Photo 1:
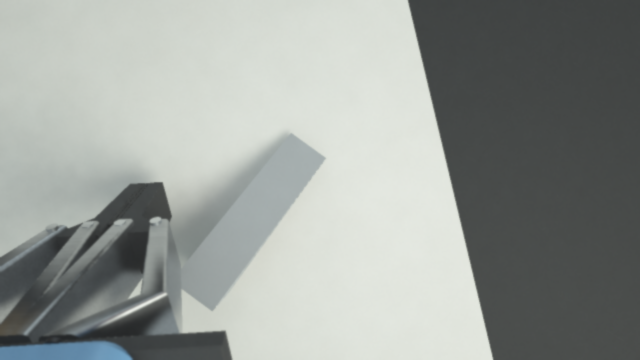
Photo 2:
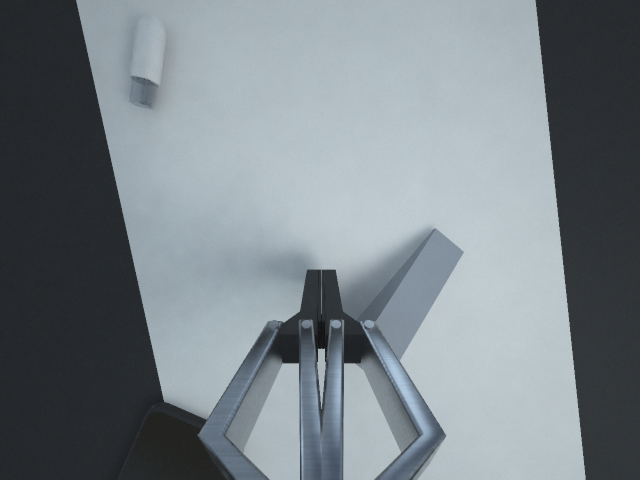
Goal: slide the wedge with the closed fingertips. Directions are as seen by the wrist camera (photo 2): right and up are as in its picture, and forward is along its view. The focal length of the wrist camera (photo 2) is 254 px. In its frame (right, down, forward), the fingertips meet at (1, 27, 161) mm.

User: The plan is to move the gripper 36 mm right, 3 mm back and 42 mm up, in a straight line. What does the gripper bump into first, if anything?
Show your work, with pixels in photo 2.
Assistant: Path of the gripper's tip: (321, 283) to (379, 215)
Height above the table: 15 mm to 15 mm
Nothing is in the way.
Answer: Nothing

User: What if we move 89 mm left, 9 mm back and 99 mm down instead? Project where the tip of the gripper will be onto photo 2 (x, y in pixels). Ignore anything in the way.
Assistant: (172, 451)

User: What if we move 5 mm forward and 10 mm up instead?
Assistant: (321, 266)
